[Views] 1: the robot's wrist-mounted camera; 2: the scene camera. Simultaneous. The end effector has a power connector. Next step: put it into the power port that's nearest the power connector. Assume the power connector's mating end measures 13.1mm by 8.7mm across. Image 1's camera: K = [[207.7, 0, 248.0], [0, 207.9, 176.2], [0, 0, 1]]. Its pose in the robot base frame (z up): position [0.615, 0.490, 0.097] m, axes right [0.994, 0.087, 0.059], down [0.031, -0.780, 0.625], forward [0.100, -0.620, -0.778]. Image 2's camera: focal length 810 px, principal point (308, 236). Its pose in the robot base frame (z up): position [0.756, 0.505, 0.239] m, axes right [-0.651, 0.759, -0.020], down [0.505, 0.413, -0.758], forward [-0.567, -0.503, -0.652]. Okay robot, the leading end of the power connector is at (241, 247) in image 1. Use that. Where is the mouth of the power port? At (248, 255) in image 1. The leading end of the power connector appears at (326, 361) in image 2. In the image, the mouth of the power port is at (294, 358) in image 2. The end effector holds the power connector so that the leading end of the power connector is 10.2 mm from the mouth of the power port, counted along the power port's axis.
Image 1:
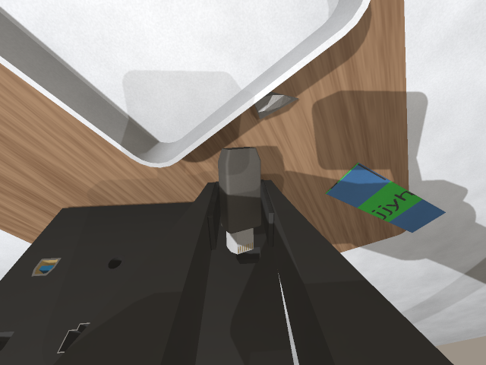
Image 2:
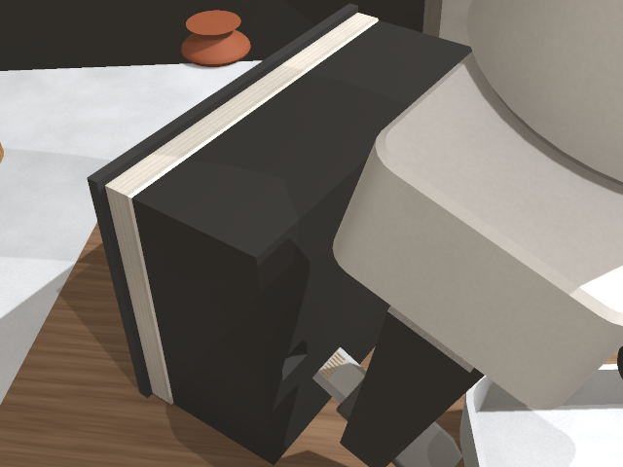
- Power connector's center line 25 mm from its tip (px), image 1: (240, 202)
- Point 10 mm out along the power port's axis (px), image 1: (248, 245)
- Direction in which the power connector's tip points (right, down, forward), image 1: [0.02, 0.97, 0.22]
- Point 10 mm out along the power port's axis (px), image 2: (319, 371)
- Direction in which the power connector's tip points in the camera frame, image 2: [-0.74, -0.66, 0.13]
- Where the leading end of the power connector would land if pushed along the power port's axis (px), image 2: (300, 348)
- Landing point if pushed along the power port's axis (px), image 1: (242, 258)
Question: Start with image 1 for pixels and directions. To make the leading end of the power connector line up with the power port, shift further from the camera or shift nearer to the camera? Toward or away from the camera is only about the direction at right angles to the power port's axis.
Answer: Further
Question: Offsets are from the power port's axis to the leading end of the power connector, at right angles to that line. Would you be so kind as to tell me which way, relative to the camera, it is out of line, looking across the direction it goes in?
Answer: Toward the camera
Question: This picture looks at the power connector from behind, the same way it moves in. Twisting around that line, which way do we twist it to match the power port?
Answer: Clockwise.
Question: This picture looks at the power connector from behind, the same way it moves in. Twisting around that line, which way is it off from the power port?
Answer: Counterclockwise.
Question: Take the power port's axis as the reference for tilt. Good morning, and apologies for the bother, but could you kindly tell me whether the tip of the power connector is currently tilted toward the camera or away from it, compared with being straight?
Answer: Toward
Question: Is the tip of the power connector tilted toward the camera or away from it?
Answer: toward
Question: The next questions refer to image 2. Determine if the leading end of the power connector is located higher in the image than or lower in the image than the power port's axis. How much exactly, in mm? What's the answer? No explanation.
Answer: Higher, 3.7 mm
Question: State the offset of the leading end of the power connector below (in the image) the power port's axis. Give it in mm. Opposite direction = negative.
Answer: -3.7
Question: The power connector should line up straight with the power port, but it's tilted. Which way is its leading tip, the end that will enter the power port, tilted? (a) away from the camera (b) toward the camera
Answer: b
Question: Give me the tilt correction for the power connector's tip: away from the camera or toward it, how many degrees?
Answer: Away from the camera, 21°
